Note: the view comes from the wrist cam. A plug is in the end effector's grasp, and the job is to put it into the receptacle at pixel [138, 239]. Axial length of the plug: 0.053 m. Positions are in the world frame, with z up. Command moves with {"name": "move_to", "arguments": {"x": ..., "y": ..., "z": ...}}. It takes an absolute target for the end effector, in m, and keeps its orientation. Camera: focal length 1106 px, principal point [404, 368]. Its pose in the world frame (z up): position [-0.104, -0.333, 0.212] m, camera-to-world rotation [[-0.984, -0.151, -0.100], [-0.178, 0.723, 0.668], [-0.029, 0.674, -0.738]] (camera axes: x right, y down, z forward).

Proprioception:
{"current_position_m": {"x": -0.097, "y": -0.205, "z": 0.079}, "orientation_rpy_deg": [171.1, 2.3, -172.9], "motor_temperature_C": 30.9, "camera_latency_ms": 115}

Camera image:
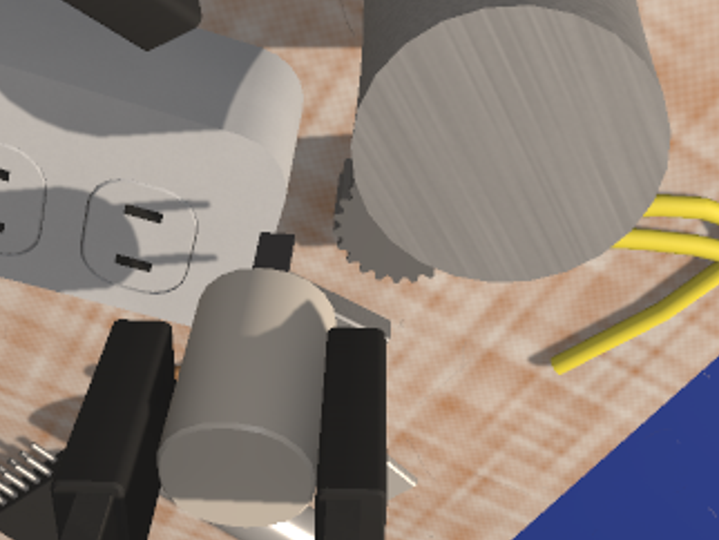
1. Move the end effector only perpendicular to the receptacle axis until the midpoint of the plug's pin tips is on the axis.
{"name": "move_to", "arguments": {"x": -0.069, "y": -0.196, "z": 0.079}}
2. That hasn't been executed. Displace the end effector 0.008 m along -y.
{"name": "move_to", "arguments": {"x": -0.097, "y": -0.213, "z": 0.079}}
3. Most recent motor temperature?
30.9 C
